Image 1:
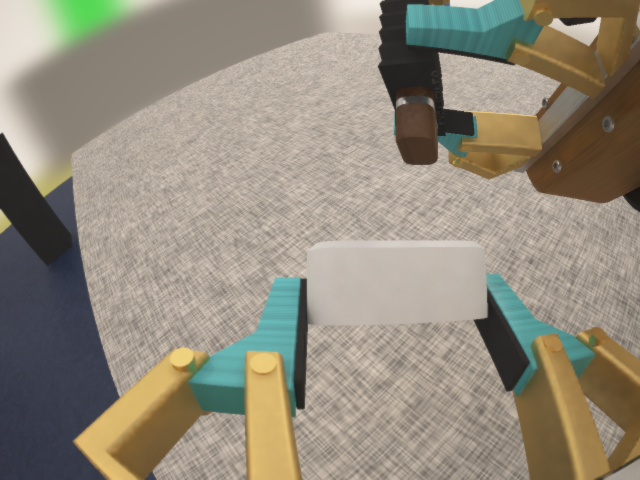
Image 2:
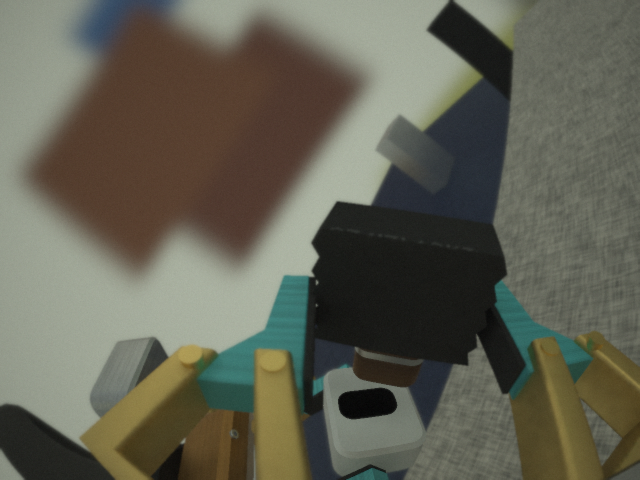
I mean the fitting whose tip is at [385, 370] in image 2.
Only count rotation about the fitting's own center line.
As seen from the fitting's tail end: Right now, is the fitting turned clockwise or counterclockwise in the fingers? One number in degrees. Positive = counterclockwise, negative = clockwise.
-16
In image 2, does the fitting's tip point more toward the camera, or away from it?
Away
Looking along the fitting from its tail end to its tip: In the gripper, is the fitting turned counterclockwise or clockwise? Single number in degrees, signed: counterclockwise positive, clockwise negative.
-16
